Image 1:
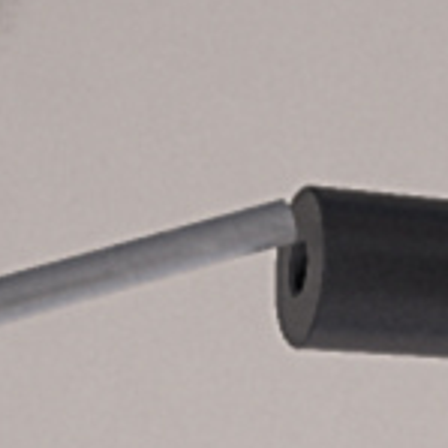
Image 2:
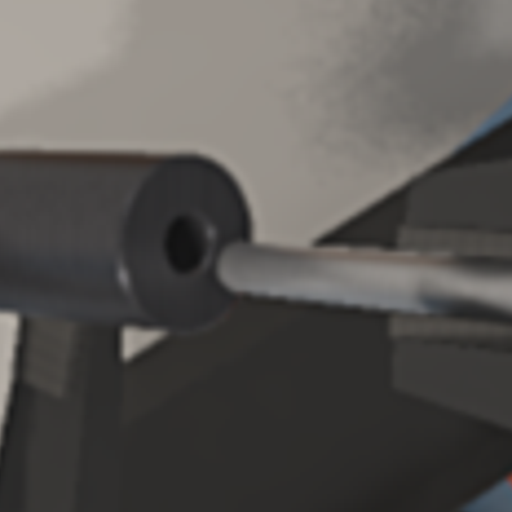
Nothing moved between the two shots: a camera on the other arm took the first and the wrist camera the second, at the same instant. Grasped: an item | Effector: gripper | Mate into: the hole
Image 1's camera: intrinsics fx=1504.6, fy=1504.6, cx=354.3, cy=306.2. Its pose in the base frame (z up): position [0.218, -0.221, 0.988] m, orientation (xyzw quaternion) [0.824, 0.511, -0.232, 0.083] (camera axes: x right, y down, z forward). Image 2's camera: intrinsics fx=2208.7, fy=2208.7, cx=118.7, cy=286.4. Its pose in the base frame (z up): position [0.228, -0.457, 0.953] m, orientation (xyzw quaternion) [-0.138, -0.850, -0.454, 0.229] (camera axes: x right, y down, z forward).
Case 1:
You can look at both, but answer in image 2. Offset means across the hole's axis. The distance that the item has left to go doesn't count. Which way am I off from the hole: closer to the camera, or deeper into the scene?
Deeper into the scene.

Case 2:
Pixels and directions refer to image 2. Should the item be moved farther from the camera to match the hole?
No

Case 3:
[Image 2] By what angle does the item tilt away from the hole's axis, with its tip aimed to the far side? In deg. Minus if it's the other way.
20
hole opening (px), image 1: [297, 266]
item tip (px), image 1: [287, 220]
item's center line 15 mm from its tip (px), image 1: [149, 259]
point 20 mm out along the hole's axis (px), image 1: [108, 251]
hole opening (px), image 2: [190, 243]
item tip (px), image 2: [240, 266]
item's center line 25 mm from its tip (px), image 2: [351, 276]
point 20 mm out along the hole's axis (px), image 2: [338, 254]
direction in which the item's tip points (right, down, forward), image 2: [-0.32, -0.04, 0.94]
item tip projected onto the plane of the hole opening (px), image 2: [226, 265]
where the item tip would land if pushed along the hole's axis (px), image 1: [307, 222]

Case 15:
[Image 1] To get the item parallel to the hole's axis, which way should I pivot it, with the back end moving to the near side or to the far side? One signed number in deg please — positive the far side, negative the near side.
-1
